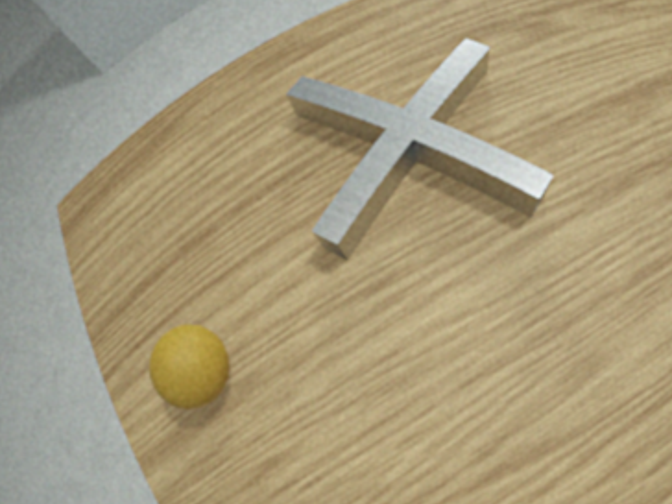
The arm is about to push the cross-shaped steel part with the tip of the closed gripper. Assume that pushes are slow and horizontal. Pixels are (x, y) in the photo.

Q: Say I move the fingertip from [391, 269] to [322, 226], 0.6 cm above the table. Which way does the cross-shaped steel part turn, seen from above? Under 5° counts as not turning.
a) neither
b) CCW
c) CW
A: c
